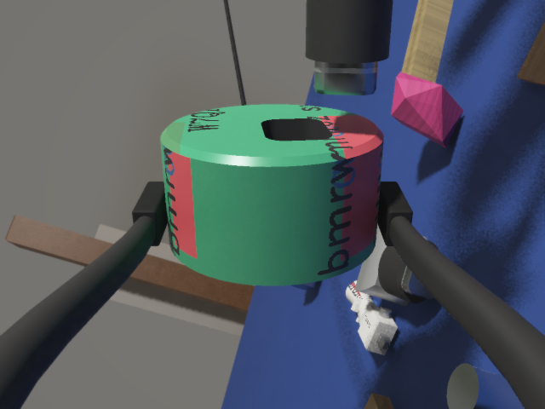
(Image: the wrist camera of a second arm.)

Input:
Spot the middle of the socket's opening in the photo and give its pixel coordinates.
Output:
(295, 128)

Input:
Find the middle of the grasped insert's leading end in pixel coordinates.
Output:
(345, 87)

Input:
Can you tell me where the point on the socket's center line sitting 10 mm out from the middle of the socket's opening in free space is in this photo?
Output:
(295, 89)

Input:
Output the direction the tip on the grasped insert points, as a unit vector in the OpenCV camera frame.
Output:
[0.01, 0.92, 0.38]

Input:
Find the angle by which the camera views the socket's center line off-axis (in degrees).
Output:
76

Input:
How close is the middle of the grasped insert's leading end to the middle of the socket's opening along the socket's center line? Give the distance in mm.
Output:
10 mm

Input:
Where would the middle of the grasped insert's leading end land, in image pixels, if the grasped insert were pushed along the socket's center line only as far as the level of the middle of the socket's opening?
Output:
(343, 128)

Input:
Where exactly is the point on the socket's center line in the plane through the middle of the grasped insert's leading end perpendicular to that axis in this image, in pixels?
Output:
(295, 88)

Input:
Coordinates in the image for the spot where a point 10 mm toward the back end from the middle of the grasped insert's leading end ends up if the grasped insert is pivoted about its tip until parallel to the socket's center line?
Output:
(347, 46)

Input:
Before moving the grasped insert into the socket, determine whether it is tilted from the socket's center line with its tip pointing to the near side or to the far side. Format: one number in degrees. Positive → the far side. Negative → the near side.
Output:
0

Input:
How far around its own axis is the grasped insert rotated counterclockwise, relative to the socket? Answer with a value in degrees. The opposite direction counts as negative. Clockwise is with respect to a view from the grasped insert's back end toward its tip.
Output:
-14

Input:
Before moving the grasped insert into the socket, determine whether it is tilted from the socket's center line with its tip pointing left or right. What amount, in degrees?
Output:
0°

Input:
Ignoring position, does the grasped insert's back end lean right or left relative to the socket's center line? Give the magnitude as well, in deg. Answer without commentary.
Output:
0°

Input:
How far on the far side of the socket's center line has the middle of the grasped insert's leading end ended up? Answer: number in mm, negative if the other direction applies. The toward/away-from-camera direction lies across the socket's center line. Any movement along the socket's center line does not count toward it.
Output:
1

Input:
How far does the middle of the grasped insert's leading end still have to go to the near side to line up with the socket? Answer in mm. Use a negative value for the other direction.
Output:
1

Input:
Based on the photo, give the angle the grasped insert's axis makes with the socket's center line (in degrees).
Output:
0

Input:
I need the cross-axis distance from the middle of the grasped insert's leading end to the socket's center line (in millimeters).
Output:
12
